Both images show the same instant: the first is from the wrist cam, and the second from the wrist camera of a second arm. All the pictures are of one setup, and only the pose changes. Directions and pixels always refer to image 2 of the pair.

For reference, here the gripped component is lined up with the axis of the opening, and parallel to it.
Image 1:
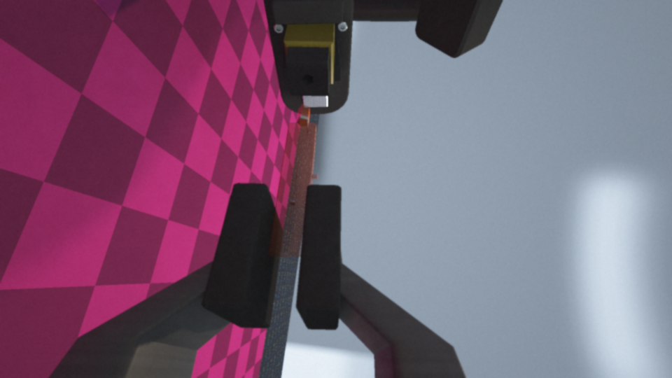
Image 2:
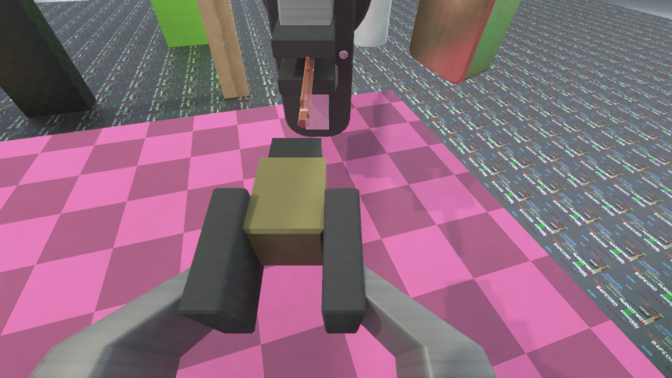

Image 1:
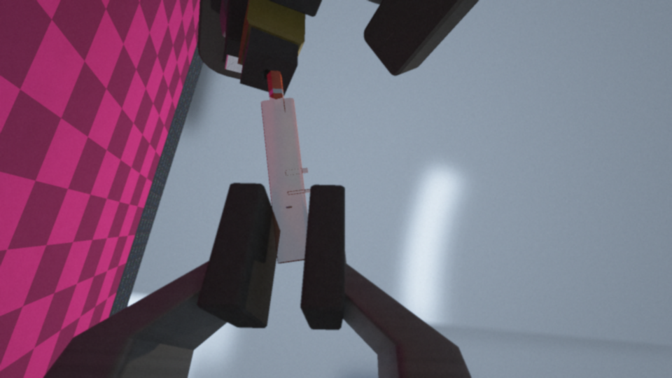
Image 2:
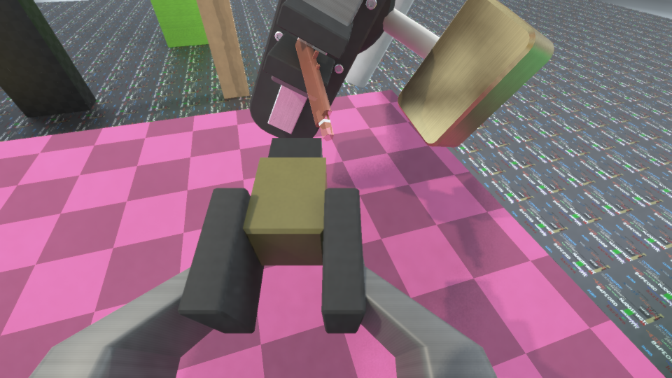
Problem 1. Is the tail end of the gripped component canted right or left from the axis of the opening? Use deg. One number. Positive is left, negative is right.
15

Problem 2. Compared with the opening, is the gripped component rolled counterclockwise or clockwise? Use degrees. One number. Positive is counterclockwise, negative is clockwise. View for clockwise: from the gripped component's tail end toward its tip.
26

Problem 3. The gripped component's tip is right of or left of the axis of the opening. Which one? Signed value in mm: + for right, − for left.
8.5
